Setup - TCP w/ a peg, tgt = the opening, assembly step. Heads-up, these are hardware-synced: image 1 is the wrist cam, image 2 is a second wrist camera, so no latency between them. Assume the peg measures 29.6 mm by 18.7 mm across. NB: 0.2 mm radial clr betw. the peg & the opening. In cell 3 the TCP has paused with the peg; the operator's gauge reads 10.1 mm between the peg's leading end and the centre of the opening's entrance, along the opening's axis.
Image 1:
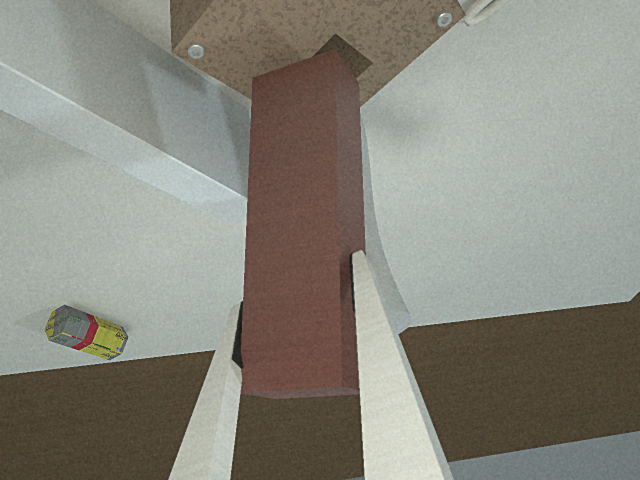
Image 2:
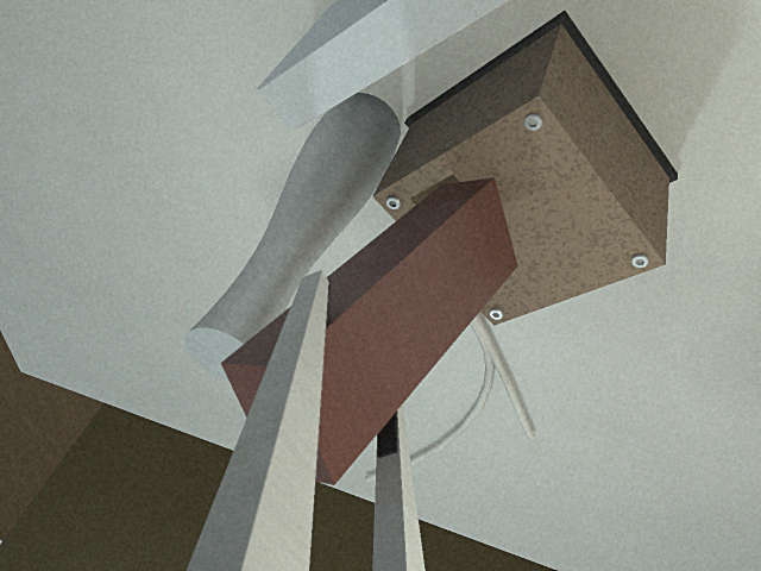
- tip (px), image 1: (306, 80)
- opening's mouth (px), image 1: (324, 78)
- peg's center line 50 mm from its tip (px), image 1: (306, 220)
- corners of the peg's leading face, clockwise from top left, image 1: (252, 77), (334, 49), (359, 83), (281, 107)
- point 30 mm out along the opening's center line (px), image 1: (340, 137)
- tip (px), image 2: (479, 225)
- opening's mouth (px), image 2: (459, 218)
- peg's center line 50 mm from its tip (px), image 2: (398, 305)
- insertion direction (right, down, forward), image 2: [0.31, -0.68, 0.66]
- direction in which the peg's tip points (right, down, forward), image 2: [0.53, -0.48, 0.70]
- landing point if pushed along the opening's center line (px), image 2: (486, 205)
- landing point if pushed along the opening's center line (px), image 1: (301, 61)

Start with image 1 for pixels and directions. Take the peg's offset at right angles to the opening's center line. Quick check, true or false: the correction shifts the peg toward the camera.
False

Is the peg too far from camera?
No

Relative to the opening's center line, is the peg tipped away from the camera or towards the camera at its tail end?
away

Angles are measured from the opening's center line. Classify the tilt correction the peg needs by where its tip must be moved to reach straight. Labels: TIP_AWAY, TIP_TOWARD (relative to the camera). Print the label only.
TIP_AWAY

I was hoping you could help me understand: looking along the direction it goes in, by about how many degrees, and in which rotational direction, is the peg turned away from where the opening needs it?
18° clockwise

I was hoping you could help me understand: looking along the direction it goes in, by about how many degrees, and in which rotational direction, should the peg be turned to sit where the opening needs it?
18° counterclockwise

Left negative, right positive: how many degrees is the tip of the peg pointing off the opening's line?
12°

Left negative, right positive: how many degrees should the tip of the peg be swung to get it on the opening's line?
-12°

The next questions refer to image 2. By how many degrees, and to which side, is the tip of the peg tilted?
16° to the right

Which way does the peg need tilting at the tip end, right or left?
Left

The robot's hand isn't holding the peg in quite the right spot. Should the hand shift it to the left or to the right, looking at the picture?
It should shift it to the left.

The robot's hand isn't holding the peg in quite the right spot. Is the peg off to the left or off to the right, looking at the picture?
It's off to the right.
